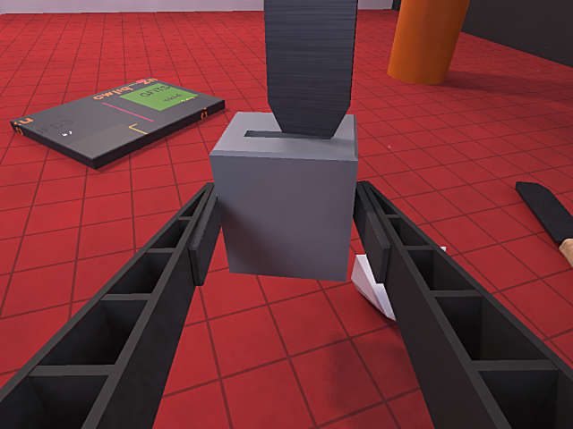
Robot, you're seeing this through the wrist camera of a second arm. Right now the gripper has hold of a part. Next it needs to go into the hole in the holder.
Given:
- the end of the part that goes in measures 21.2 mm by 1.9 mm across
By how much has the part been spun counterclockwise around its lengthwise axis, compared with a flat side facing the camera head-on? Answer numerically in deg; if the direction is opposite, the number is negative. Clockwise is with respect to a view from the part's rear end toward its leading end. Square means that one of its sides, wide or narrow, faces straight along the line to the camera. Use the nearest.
-14

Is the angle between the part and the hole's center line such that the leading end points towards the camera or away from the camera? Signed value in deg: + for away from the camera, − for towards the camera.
-6

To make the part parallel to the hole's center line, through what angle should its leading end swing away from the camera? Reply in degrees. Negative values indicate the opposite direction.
6

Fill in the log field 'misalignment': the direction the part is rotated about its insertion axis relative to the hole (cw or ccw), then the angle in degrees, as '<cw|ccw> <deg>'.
cw 9

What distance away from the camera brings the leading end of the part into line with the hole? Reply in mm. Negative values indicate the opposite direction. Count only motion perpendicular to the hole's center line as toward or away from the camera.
0.8

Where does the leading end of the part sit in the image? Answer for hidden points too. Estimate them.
(307, 134)

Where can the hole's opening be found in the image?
(287, 134)

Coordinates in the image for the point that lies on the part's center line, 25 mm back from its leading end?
(309, 29)

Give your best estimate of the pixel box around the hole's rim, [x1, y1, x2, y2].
[243, 130, 331, 139]

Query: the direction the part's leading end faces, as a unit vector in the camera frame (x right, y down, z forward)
[0.02, 0.86, 0.52]

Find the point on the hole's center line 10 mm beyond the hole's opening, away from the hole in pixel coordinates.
(286, 98)

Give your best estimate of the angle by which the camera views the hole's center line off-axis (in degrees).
65°

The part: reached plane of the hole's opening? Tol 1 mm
Yes

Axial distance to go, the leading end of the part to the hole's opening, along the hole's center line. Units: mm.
0.3 mm

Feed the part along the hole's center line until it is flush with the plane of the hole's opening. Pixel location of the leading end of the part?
(307, 135)
